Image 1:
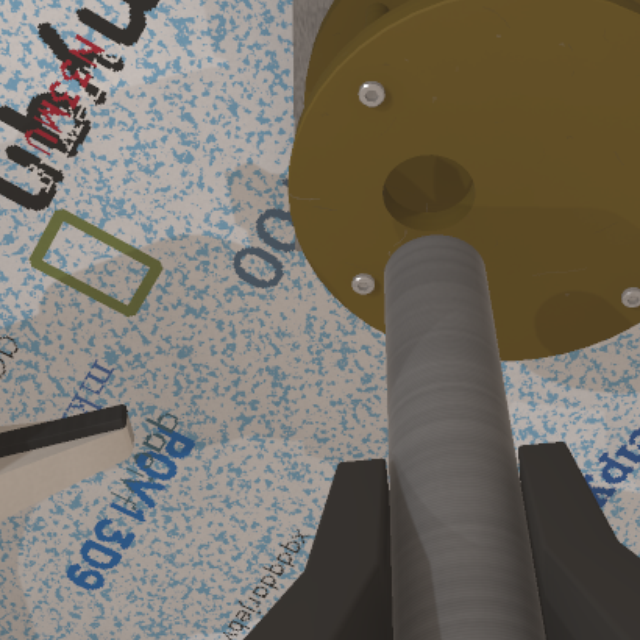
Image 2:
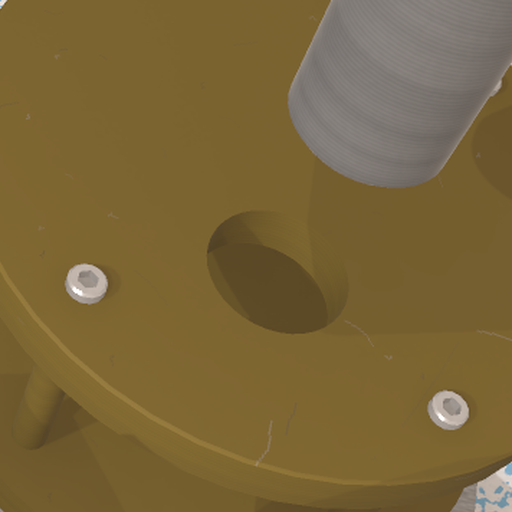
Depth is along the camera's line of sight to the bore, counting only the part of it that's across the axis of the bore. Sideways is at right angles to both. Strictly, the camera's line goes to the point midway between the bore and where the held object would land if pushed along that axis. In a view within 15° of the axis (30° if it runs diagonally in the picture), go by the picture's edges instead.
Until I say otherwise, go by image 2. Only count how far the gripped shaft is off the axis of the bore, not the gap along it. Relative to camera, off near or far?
Far
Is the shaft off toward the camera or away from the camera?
away from the camera
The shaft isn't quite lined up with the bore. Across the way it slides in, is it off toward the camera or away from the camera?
away
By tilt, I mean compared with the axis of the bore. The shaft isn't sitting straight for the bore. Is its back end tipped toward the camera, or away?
Away
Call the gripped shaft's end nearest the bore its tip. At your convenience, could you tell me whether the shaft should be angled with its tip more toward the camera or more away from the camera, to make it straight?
Away
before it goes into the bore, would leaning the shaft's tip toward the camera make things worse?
yes
